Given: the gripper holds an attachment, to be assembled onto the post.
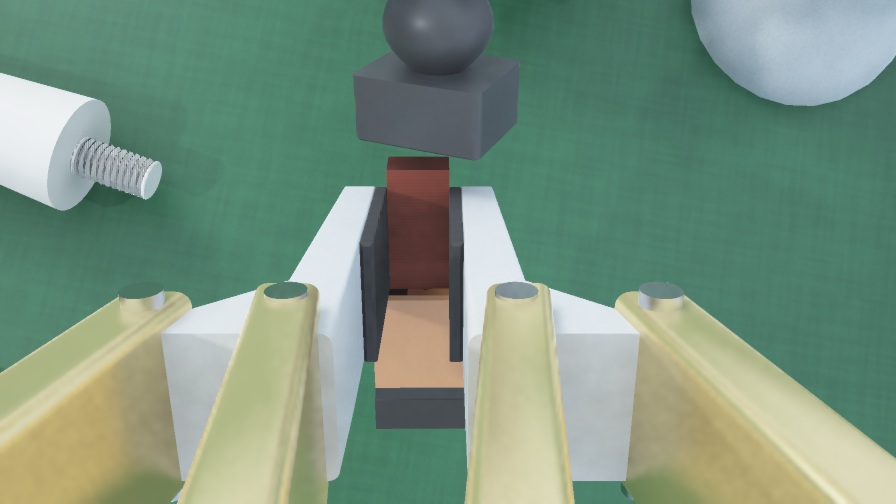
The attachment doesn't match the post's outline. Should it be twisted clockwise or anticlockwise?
anticlockwise
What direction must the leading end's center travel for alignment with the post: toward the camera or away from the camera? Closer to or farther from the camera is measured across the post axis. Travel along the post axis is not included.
Toward
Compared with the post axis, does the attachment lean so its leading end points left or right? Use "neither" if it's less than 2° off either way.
neither
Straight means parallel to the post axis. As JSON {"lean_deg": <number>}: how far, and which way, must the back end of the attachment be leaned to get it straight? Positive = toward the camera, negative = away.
{"lean_deg": -5}
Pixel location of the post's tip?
(418, 163)
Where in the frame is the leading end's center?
(438, 130)
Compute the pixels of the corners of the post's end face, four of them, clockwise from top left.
(388, 156), (448, 156), (449, 169), (386, 170)
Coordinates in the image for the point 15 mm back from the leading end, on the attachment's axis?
(438, 39)
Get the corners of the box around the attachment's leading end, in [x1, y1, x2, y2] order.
[353, 103, 519, 162]
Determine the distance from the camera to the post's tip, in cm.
13.2 cm
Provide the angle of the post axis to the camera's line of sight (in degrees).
71
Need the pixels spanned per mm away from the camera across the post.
2.0
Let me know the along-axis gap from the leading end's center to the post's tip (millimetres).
4.9
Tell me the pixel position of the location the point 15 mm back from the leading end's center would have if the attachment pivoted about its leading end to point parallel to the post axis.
(438, 37)
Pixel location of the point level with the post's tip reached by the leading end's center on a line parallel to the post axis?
(438, 159)
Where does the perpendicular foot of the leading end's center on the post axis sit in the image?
(417, 134)
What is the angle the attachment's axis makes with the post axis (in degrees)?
5
